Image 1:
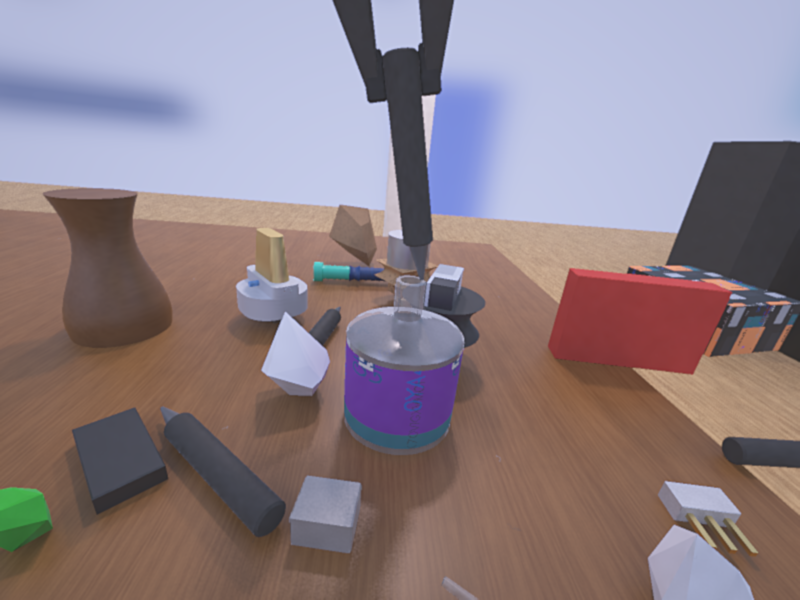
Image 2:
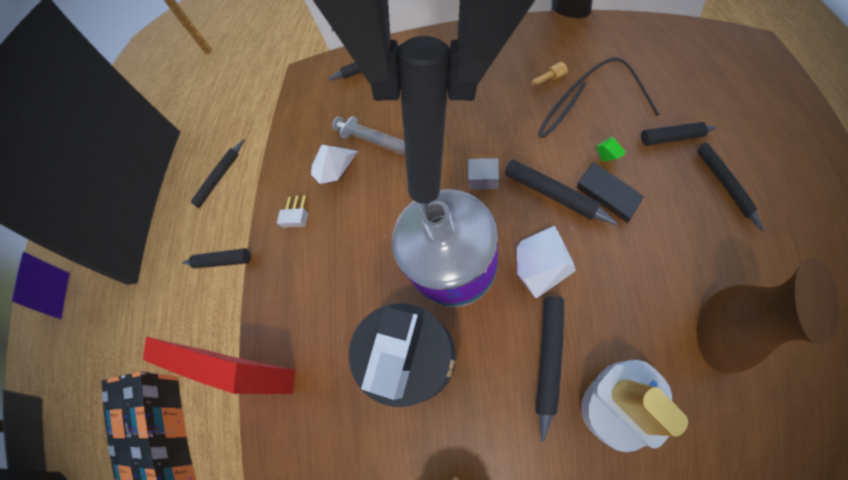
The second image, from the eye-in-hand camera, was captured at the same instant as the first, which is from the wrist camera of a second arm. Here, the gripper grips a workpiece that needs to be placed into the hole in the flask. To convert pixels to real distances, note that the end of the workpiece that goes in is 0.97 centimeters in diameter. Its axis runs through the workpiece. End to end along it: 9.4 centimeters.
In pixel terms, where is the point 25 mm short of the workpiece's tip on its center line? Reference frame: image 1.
x=416, y=228
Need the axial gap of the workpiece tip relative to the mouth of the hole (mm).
1.4
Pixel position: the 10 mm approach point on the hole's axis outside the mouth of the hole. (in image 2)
x=431, y=203
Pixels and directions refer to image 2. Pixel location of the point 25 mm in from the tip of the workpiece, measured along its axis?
x=423, y=182
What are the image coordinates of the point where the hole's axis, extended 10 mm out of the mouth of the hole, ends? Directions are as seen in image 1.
x=412, y=260
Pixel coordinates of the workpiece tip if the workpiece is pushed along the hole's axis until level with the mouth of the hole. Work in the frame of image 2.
x=424, y=211
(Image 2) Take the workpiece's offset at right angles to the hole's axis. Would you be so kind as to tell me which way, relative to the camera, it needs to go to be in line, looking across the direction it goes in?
Toward the camera
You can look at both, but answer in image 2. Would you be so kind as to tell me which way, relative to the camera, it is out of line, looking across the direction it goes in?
Away from the camera
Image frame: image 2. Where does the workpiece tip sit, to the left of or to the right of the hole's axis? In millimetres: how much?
4.4 mm left
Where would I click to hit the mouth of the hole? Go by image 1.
x=410, y=280
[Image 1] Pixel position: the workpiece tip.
x=421, y=279
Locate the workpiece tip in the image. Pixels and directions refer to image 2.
x=423, y=209
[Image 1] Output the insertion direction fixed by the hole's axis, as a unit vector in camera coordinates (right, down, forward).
[-0.08, 0.92, 0.39]
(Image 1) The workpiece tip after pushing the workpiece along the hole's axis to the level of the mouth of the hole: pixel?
x=421, y=282
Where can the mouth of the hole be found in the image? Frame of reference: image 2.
x=434, y=213
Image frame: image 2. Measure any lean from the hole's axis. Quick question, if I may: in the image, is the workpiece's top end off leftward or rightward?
It is off 11° rightward.
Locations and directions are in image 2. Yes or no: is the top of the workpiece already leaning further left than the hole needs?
no
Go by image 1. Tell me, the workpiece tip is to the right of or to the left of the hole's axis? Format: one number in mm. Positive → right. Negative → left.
5.3
